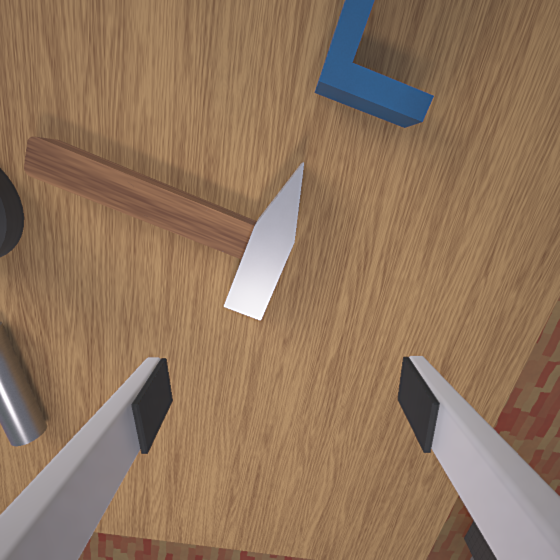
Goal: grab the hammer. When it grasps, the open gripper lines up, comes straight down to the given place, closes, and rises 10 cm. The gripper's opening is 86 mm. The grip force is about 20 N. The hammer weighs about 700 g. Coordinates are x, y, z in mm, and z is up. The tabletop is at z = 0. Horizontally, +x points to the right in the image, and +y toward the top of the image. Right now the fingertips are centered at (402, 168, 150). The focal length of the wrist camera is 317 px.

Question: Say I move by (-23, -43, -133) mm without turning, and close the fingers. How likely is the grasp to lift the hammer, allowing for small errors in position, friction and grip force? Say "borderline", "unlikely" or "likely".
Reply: unlikely

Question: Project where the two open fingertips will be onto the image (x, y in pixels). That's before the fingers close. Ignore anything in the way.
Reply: (202, 321) and (307, 321)

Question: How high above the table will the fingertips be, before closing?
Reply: 17 mm

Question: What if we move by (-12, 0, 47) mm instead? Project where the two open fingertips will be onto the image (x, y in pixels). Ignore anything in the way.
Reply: (52, 504) and (417, 503)

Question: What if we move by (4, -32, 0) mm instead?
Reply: (188, 444) and (398, 443)

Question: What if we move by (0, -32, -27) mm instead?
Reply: (196, 400) and (372, 399)

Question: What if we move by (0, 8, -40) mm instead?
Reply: (195, 314) and (373, 313)

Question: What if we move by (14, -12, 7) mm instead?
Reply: (204, 418) and (439, 417)

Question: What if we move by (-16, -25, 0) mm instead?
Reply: (137, 431) and (350, 431)

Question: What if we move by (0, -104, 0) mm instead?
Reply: (194, 558) and (372, 559)
